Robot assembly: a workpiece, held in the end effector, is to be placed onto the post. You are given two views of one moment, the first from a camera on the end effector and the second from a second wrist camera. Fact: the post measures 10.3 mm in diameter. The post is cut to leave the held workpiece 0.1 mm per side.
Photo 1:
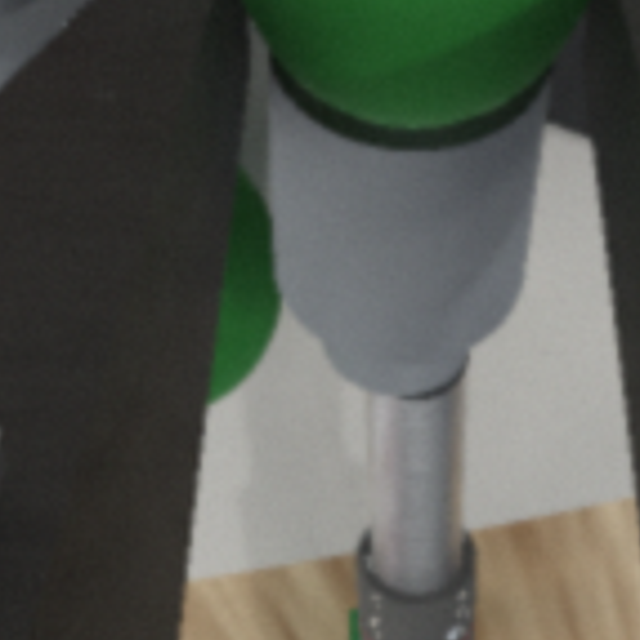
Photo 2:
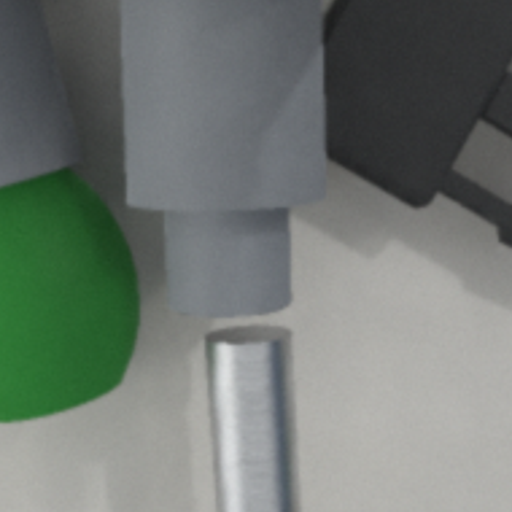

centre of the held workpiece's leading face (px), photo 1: [396, 335]
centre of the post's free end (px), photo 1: [416, 356]
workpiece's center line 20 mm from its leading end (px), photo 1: [402, 211]
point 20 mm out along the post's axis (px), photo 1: [415, 234]
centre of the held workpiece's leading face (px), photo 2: [229, 305]
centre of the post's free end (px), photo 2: [247, 334]
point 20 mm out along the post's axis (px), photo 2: [236, 163]
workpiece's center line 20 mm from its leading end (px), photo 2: [224, 133]
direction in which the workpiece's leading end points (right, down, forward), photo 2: [0.03, 0.99, 0.12]
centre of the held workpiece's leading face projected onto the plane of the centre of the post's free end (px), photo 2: [231, 335]
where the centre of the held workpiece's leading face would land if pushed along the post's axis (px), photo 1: [396, 356]

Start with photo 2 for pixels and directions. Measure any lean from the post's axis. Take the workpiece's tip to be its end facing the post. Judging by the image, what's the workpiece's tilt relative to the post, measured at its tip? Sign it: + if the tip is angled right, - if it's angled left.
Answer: -2°

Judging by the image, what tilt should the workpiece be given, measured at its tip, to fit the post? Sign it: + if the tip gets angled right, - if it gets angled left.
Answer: 2°

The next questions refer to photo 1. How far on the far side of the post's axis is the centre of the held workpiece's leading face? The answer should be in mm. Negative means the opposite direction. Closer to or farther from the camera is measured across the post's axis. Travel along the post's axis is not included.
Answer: 0.1
